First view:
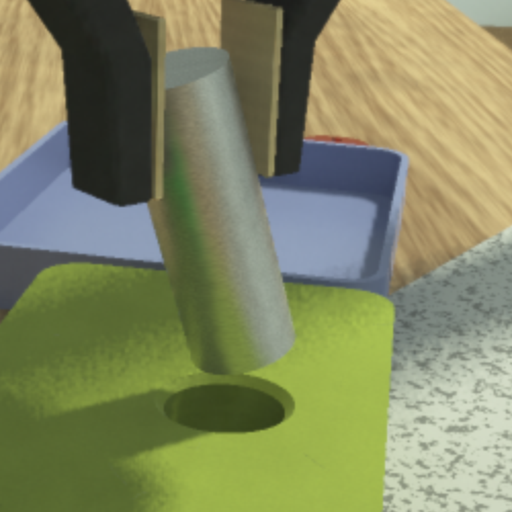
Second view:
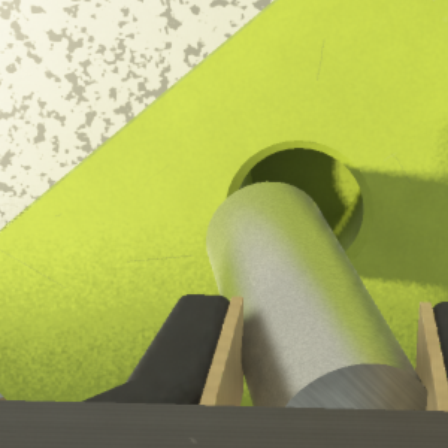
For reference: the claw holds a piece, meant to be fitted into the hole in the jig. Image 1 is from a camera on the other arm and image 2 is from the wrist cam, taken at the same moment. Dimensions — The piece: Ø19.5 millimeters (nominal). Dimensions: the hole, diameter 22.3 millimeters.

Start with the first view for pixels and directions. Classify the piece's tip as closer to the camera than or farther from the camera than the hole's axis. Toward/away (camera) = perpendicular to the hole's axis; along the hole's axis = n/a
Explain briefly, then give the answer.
The first view: tip at x=243, y=346, hole at x=225, y=401
The second view: tip at x=266, y=236, hole at x=299, y=212
Let g be the gap along the axis, d the offset away from the first view's camera, and s the offset to the right in the first view
s ≈ 2.8 mm
In the first view it looks 10.2 mm out along the axis: 0.9 g + 0.43 d = 10.2
In the second view it looks 4.8 mm out along the axis: 0.32 g + 0.78 d - 0.54 s = 4.8
Solving: g = 9.3 mm, d = 4.3 mm
Answer: Farther

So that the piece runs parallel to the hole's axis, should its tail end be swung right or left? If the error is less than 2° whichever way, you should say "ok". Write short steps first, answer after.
Tip at x=243, y=346
50 mm back along its center line: x=174, y=84
If it were straight, that would be at x=259, y=68
The difference has a component of 83.0 px left
At about 6.11 px/mm, that's 83.0 / 6.11 = 13.6 mm
Its tail end leans asin(13.6 / 50) = 16° that way, so its tip points right
Answer: Right

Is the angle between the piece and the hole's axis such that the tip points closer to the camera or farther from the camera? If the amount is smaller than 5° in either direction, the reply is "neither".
Farther
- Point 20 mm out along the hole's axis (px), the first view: x=230, y=299
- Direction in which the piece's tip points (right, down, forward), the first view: [0.20, 0.82, 0.54]
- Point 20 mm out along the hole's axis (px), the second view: x=292, y=253
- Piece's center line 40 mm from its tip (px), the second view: x=326, y=374
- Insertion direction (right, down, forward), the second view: [-0.03, -0.28, 0.96]
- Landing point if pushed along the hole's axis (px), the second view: x=270, y=218
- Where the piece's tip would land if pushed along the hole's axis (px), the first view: x=240, y=392

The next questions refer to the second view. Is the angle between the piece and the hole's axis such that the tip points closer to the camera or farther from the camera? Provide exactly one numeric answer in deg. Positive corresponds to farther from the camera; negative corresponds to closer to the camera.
-3

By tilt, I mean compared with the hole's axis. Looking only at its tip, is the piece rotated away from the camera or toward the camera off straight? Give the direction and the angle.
Toward the camera, 3°

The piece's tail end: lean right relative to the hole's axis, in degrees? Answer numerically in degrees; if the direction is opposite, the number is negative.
17

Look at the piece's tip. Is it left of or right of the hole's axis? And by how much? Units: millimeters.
Left, 4.6 mm

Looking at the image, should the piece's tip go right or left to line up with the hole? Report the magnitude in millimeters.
Right, 4.6 mm

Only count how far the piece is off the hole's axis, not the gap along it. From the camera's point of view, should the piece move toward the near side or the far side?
Toward the near side.
